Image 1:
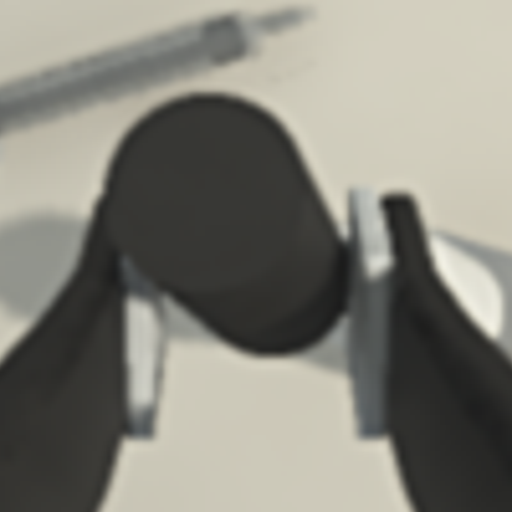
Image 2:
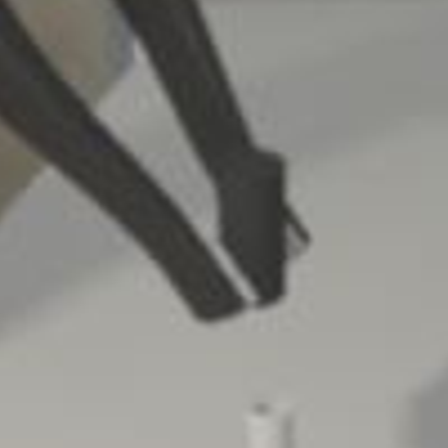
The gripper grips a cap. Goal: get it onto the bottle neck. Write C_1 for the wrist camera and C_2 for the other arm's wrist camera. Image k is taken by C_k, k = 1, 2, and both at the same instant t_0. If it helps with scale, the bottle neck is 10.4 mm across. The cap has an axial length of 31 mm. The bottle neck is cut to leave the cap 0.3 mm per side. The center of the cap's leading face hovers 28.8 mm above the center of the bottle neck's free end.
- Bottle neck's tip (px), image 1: (337, 274)
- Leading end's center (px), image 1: (273, 279)
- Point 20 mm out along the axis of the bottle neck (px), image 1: (295, 259)
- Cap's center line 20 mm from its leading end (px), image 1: (232, 227)
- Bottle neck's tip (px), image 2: (270, 407)
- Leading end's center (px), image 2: (253, 292)
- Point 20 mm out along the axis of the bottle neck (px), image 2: (264, 330)
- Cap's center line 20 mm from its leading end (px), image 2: (251, 212)
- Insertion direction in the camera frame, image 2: [0.03, 0.86, 0.50]
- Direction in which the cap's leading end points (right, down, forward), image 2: [-0.04, 0.78, 0.63]
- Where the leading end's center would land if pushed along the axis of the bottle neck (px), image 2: (261, 404)
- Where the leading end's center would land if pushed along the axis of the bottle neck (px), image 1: (338, 296)
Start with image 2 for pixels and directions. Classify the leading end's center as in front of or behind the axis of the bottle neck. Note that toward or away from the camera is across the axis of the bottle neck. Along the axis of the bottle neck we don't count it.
Behind
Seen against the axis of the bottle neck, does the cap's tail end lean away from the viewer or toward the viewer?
Toward
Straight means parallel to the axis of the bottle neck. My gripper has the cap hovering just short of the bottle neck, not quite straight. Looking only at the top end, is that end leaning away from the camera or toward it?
Toward the camera.
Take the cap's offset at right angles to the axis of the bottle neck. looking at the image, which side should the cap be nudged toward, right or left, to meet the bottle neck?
right
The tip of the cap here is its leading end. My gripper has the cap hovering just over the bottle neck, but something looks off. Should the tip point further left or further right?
Further right.
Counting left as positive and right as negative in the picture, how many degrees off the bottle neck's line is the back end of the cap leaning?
-3°
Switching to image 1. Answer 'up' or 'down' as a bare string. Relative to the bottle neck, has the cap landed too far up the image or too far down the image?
down
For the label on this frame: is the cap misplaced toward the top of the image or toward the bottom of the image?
Bottom
